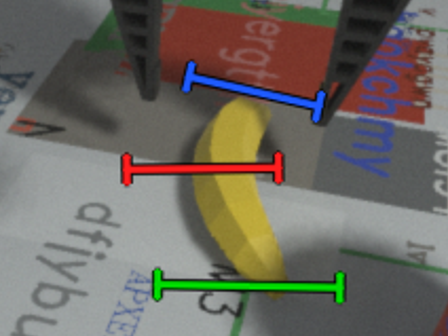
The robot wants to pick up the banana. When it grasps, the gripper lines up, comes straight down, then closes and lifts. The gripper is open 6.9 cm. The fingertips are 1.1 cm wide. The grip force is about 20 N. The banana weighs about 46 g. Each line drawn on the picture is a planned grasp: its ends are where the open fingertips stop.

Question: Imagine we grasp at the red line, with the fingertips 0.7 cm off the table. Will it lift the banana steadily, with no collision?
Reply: Yes
